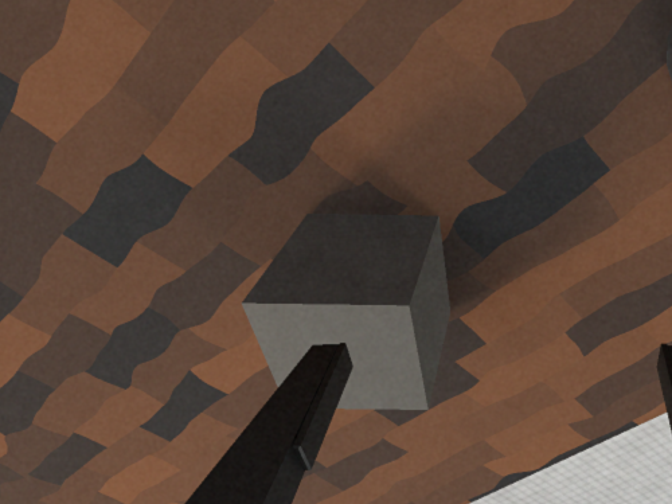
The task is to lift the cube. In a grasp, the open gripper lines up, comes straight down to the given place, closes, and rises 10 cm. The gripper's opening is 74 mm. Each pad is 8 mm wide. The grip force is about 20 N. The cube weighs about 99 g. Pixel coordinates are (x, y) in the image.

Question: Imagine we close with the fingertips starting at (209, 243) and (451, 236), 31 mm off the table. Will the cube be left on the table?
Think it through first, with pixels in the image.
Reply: Way in: clear.
Between the pads: nothing. They close 5 mm to the side of it.
Answer: Yes.
